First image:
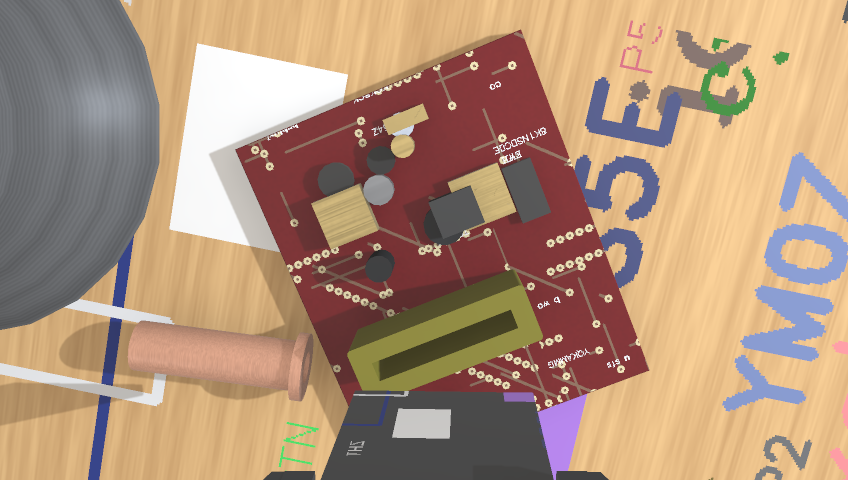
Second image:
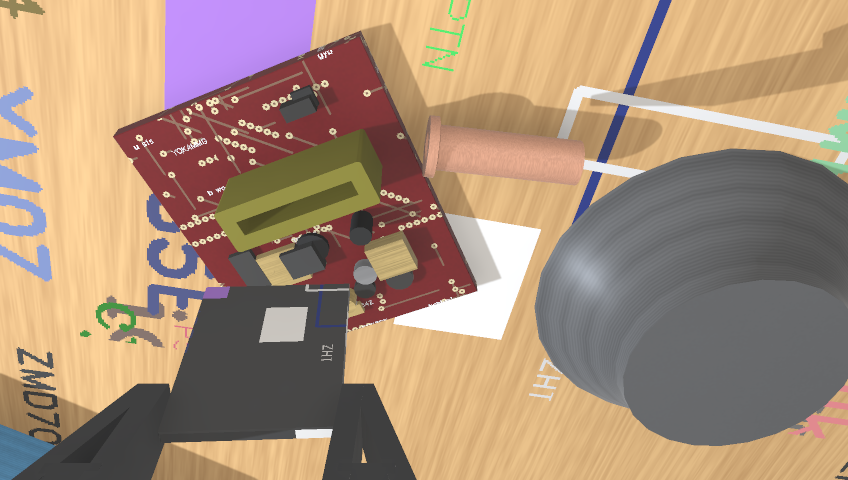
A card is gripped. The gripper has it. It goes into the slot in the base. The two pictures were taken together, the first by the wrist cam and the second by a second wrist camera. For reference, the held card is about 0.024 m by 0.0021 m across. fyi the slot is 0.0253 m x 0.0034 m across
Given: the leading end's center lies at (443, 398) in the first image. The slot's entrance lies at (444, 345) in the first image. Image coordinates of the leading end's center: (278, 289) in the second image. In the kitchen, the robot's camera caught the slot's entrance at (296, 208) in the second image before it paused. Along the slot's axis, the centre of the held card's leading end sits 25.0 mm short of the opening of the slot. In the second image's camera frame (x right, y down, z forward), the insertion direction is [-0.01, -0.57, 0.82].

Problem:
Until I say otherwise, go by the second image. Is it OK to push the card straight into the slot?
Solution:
Not yet. Twist the card 22° counterclockwise, as seen from its tail end. Then push it straight in.
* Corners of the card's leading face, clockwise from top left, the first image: (355, 389), (532, 392), (532, 406), (355, 404)
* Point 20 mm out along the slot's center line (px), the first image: (444, 387)
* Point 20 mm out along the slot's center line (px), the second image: (282, 270)
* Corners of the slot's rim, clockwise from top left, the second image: (236, 222), (351, 180), (358, 194), (244, 235)
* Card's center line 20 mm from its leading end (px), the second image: (262, 372)
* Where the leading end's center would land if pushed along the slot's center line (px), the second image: (297, 210)
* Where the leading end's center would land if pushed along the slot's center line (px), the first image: (443, 343)
